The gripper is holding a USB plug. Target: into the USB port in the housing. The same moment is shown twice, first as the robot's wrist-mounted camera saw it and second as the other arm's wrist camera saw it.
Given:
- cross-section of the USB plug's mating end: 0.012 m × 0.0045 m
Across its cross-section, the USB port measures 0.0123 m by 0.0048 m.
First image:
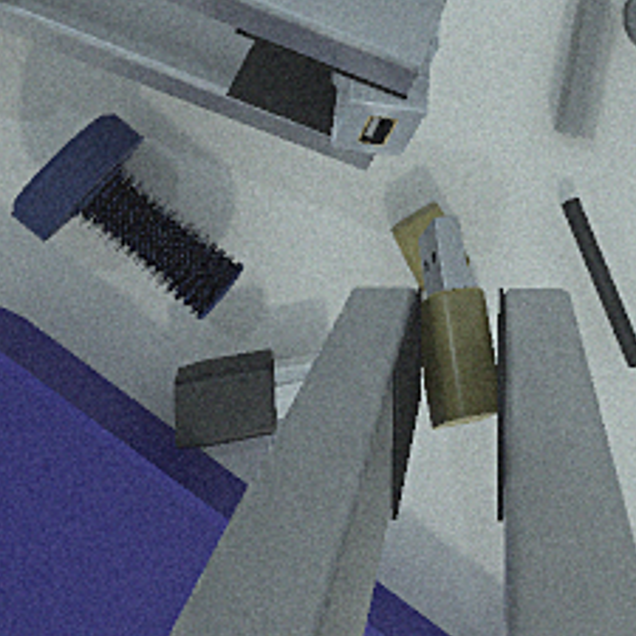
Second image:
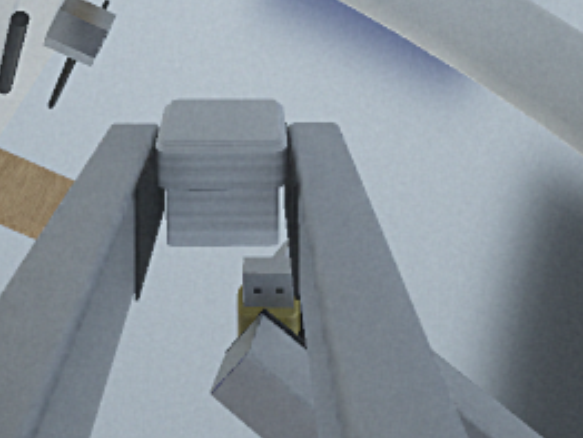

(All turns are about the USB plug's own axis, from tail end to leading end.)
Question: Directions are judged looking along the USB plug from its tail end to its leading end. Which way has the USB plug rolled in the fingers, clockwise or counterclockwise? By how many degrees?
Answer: Clockwise, 17.4°

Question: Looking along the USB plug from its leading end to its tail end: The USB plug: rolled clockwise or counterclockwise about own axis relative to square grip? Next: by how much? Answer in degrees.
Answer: Counterclockwise, 17.4°

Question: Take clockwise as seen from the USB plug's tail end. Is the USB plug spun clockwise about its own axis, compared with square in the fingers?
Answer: Yes

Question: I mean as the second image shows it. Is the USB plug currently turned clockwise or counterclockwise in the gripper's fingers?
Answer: Counterclockwise
